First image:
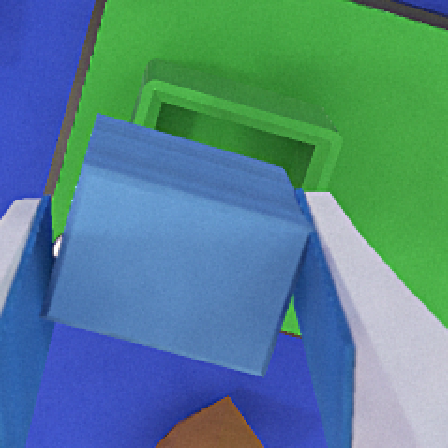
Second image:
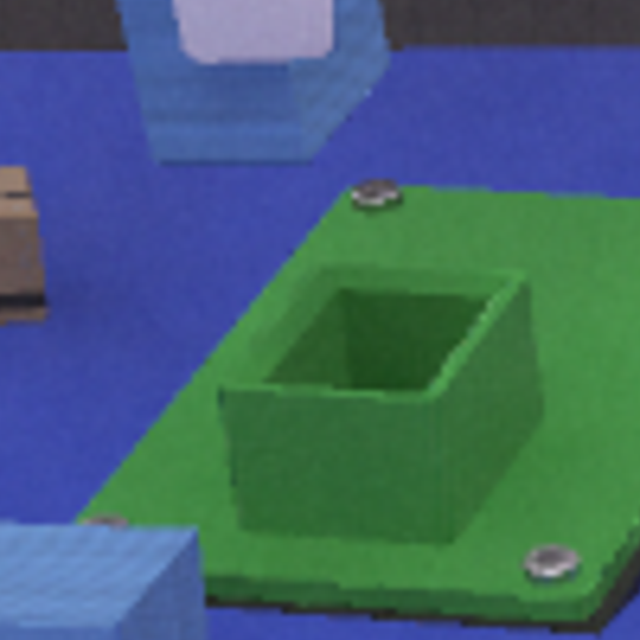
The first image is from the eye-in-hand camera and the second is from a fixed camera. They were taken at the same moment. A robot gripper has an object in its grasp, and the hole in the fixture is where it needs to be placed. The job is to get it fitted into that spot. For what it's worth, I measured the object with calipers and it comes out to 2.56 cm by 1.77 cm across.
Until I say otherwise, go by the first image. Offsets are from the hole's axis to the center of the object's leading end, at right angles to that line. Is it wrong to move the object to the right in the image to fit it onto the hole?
No
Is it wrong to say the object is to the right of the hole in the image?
Yes
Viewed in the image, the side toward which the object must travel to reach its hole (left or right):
Right
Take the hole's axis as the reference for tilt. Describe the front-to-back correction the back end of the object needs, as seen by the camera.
Leaning away from the camera
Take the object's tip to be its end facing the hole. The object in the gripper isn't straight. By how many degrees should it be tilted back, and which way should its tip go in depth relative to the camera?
3°, tip toward the camera
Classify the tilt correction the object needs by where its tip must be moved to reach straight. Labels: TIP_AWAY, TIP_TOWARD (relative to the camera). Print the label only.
TIP_TOWARD
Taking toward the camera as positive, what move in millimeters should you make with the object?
-7.4 mm
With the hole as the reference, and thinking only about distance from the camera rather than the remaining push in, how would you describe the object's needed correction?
Further from the camera
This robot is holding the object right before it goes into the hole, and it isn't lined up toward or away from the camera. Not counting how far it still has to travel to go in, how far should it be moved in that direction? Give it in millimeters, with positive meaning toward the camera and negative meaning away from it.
-7.4 mm
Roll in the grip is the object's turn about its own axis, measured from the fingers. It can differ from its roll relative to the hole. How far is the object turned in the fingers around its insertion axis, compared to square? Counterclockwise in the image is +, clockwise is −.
-18°
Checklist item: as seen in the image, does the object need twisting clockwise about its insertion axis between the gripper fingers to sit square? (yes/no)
No
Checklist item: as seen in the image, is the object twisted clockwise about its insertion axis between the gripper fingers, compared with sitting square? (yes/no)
Yes
